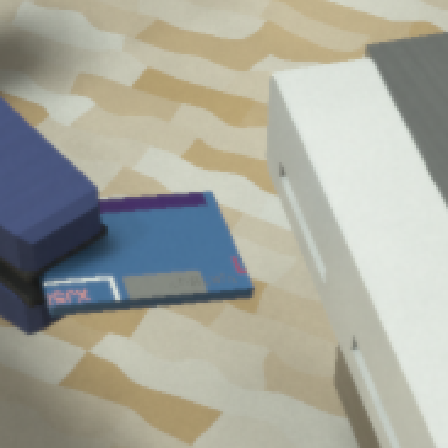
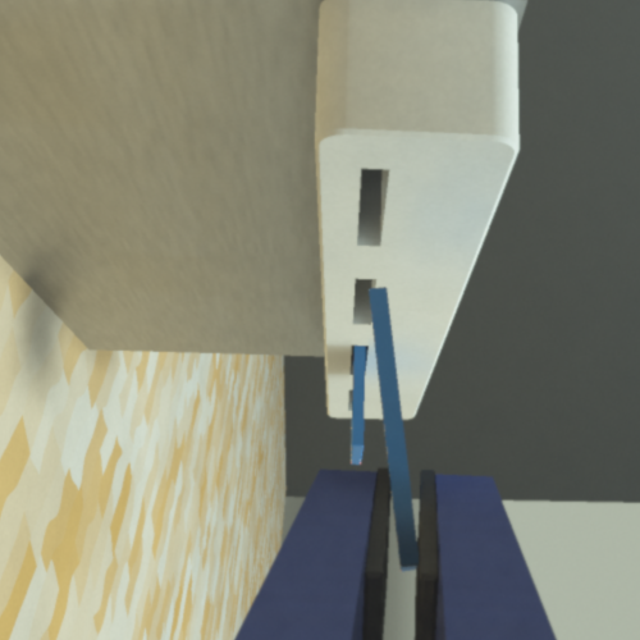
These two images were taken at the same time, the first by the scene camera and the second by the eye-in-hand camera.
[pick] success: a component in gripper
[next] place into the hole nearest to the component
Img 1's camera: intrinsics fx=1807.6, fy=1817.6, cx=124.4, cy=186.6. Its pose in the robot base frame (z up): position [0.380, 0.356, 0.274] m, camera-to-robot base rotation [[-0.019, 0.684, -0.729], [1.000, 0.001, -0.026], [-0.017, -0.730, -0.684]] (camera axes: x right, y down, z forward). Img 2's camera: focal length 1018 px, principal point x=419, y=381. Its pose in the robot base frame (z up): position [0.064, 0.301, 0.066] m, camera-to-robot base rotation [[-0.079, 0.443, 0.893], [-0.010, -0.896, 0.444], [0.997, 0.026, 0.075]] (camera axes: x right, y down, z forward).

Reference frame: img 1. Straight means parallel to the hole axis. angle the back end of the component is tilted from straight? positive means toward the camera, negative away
+6°

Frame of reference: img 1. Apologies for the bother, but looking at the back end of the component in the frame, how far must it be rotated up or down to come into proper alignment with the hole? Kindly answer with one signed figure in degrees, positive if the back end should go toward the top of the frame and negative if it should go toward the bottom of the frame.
-5°

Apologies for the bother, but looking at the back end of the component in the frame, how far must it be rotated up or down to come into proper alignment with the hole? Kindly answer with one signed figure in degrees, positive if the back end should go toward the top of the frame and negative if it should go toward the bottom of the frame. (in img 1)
-5°

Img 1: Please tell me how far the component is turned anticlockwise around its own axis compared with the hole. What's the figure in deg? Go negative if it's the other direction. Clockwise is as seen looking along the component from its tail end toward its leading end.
+3

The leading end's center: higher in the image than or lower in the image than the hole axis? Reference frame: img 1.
lower

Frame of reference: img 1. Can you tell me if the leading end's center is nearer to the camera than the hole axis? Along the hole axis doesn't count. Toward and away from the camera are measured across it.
yes

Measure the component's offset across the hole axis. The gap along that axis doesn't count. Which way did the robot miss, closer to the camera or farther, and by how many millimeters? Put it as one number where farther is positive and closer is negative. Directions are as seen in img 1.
-3 mm
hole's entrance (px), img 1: x=301, y=221
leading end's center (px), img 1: x=232, y=242
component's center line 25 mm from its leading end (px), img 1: x=79, y=255
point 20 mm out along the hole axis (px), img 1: x=181, y=241
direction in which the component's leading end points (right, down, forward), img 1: [0.97, -0.07, 0.24]
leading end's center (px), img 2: x=379, y=314
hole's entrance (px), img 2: x=371, y=211
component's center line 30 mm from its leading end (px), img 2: x=407, y=552
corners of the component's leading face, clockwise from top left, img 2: x=368, y=288, x=386, y=286, x=388, y=337, x=373, y=338
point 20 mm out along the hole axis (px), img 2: x=368, y=364
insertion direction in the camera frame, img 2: [0.01, -0.97, 0.22]
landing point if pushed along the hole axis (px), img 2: x=381, y=221
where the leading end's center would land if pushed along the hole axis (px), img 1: x=308, y=229

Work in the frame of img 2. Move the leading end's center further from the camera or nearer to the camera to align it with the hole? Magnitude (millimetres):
nearer, 4 mm

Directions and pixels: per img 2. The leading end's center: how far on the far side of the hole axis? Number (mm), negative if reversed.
+4
